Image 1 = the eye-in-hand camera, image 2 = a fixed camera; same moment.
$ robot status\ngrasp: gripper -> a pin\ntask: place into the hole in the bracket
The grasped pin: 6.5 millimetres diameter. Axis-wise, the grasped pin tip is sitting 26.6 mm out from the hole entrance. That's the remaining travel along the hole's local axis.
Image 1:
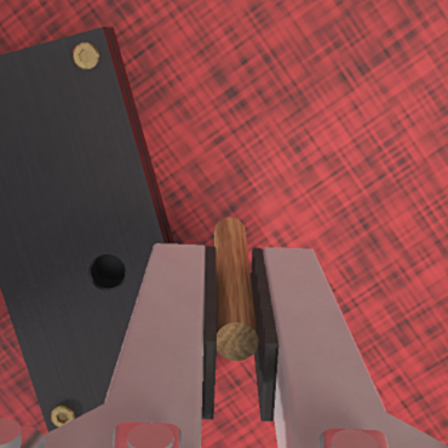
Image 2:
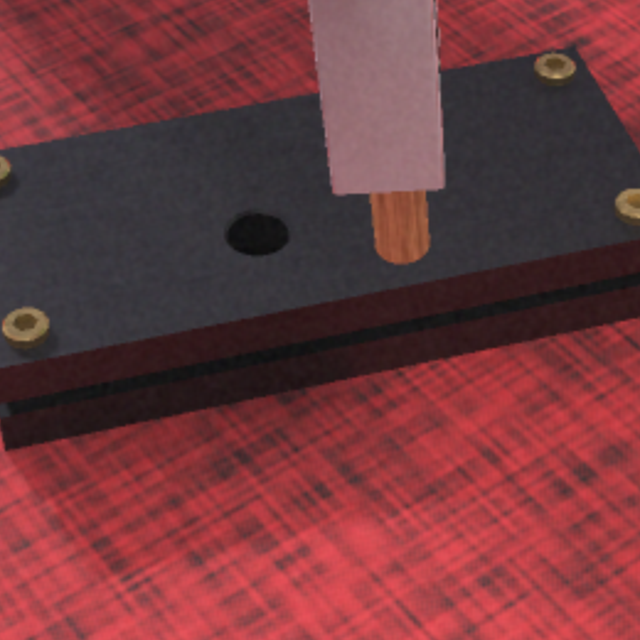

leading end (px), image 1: (229, 232)
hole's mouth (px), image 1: (107, 272)
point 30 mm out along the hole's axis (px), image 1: (83, 318)
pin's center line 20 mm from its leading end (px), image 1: (232, 270)
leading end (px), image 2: (402, 244)
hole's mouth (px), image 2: (258, 232)
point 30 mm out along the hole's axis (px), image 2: (252, 64)
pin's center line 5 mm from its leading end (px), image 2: (399, 214)
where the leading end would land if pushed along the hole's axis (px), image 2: (397, 394)
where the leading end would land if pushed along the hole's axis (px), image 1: (230, 203)
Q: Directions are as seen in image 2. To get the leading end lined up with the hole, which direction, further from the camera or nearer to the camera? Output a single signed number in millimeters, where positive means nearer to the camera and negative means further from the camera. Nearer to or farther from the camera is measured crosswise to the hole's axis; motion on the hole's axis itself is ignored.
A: -30
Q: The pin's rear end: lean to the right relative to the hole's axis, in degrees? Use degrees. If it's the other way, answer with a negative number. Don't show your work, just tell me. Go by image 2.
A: -5
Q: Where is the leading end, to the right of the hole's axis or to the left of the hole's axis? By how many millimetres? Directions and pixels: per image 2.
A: 19 mm right
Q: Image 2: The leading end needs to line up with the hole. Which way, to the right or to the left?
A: left
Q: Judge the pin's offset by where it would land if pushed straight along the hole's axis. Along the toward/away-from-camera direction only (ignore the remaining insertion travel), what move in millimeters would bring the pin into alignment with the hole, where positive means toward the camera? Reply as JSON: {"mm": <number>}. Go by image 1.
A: {"mm": -27}
